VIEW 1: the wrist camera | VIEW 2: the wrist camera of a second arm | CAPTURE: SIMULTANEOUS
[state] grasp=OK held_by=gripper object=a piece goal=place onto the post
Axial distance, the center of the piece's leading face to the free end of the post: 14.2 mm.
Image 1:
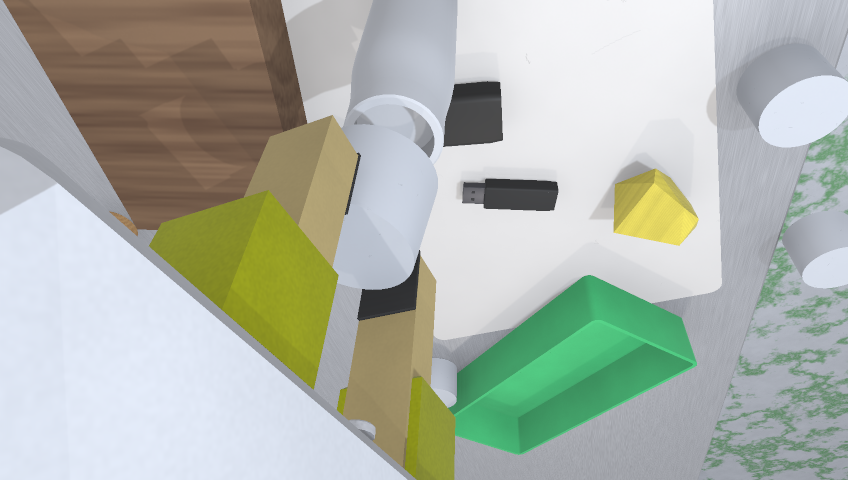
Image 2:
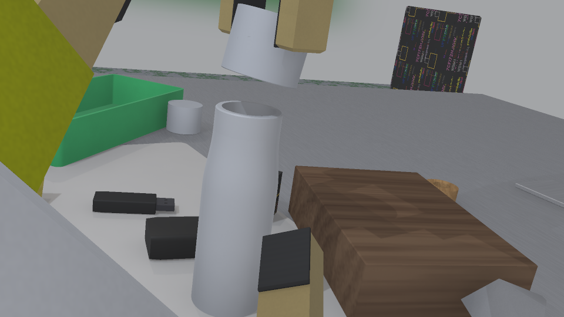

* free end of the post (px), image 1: (392, 140)
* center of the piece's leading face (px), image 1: (378, 173)
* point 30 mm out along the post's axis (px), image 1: (381, 209)
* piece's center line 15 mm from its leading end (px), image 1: (362, 212)
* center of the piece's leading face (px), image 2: (258, 77)
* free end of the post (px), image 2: (249, 108)
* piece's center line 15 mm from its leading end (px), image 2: (268, 44)
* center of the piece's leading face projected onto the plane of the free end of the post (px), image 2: (255, 108)
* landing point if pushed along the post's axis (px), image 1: (383, 143)

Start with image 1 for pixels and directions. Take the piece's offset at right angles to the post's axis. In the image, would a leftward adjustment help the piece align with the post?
No

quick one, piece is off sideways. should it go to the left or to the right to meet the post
to the right

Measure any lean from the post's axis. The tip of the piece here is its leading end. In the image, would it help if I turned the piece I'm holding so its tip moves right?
No

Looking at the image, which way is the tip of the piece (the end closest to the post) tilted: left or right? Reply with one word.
right

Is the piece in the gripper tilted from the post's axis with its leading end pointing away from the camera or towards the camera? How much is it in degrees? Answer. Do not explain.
6.3° towards

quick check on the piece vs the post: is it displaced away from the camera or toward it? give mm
away from the camera, 2 mm

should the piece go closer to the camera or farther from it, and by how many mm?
closer to the camera, 2 mm

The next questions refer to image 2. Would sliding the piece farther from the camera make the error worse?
Yes

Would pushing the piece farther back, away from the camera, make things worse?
Yes

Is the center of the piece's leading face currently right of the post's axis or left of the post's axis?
right
